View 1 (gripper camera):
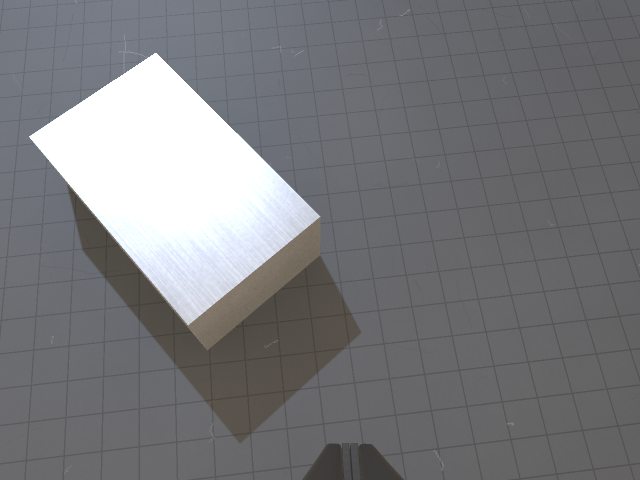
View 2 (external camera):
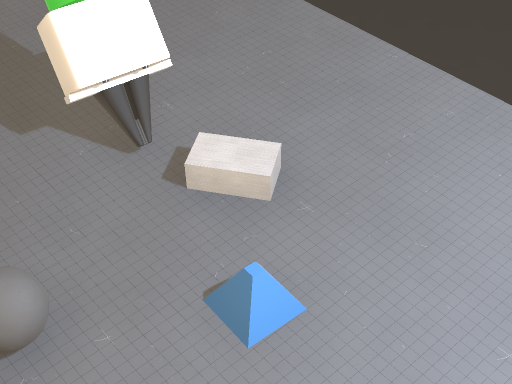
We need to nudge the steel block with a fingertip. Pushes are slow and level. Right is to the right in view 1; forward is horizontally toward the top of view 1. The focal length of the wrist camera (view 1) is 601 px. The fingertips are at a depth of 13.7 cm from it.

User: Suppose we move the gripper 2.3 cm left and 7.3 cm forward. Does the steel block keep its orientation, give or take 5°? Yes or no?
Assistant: No
